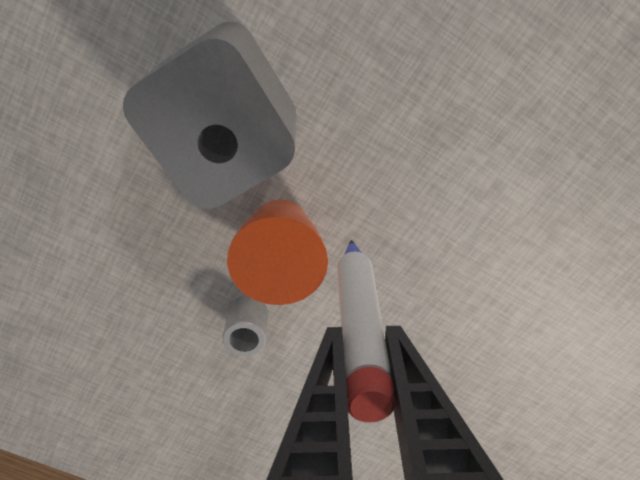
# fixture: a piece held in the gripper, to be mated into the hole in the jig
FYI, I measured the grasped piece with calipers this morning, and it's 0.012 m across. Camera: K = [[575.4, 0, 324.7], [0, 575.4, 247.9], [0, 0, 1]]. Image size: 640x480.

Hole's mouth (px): [217, 144]
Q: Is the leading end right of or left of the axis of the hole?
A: Right
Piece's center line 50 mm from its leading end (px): [360, 318]
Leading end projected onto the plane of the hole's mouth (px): [351, 240]
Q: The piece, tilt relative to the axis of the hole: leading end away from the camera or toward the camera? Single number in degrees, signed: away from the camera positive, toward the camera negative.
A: 0
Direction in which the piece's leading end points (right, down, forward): [-0.01, -0.47, 0.88]
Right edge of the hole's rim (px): [237, 145]
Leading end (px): [351, 241]
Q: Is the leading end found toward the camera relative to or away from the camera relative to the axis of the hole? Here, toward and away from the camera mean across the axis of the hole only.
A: Away
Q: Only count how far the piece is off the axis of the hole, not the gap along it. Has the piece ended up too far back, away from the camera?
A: Yes
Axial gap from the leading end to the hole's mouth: 1.2 mm
